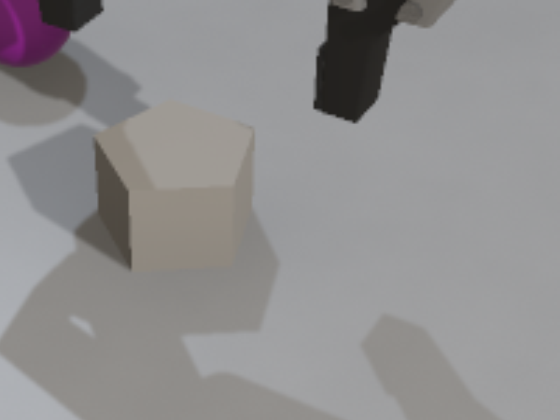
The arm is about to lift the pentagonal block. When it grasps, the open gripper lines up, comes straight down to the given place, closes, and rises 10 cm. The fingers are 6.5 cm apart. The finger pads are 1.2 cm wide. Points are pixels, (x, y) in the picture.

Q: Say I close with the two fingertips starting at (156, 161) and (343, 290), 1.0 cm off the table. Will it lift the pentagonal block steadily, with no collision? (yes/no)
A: no
